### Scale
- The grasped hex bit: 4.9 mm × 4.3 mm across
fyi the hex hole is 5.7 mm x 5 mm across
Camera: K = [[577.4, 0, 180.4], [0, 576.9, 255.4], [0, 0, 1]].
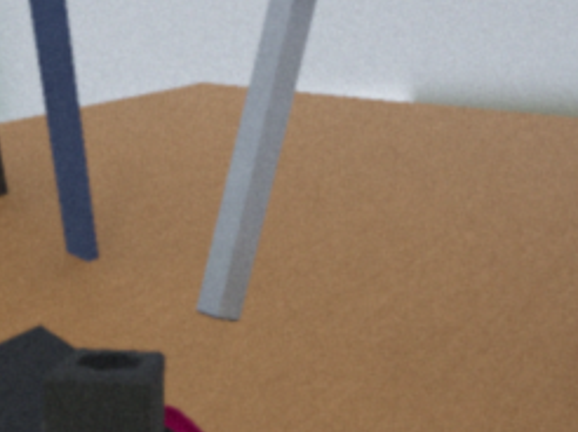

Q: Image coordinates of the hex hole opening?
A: (108, 361)
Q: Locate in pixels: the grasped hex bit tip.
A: (217, 315)
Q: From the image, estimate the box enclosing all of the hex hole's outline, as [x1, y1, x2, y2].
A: [74, 353, 142, 370]
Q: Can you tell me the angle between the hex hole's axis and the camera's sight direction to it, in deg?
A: 75.6°
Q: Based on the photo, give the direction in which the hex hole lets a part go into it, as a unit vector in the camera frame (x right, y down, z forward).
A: [-0.02, 1.00, 0.07]
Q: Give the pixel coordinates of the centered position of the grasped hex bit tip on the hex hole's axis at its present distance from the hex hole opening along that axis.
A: (109, 337)
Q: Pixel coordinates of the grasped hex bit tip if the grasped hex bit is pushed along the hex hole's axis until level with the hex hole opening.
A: (217, 334)
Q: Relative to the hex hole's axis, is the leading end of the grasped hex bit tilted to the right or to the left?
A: left
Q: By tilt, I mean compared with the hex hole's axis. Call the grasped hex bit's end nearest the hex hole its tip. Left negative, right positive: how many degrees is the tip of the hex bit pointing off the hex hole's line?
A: -11.7°
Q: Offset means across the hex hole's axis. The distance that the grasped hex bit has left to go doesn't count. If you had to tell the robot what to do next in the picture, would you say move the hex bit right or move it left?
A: I'd say move it left.
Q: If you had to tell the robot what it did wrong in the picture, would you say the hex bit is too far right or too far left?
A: I'd say it's too far right.
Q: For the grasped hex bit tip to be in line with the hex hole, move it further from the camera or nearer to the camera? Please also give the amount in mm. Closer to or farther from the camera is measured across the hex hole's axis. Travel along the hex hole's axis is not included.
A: nearer, 10.9 mm
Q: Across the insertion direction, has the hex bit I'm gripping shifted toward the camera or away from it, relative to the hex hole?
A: It has shifted away from the camera.
